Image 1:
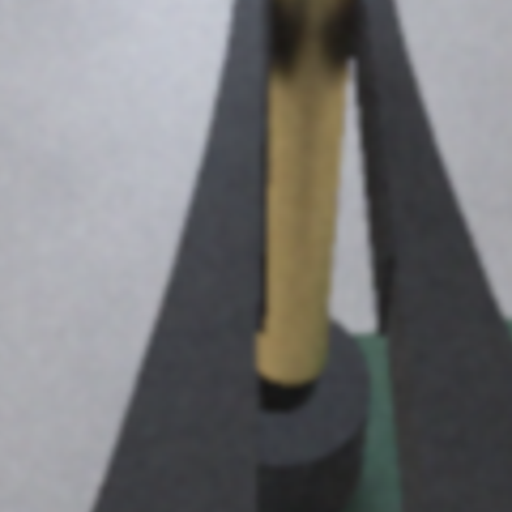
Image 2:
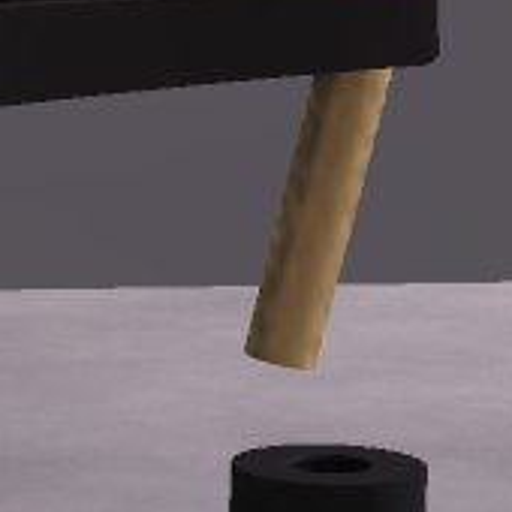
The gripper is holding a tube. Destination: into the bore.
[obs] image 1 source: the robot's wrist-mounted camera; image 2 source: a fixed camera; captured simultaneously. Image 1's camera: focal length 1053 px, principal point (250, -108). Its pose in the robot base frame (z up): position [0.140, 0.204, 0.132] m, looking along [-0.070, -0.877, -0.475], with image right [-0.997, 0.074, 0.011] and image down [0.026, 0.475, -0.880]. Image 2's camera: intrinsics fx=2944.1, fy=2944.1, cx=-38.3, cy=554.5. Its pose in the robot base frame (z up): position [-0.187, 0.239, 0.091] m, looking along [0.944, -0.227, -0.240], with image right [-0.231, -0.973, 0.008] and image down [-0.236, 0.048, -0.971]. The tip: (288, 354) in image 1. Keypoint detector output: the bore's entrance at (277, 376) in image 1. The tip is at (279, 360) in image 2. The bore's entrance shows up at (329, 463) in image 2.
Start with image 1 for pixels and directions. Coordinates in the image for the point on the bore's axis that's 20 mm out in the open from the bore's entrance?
(281, 258)
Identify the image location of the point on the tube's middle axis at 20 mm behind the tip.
(299, 195)
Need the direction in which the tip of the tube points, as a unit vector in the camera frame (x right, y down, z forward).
[-0.05, 0.96, 0.28]
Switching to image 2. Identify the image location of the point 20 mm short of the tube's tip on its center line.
(322, 189)
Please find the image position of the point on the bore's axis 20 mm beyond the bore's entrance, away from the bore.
(335, 292)
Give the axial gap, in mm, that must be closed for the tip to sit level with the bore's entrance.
12.5 mm
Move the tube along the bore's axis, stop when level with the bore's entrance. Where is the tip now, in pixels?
(275, 466)
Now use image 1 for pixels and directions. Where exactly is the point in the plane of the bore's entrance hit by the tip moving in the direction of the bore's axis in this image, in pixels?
(285, 426)
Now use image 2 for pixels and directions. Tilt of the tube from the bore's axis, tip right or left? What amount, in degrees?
Left, 12°
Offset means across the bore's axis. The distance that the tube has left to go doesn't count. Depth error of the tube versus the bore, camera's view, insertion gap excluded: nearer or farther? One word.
nearer
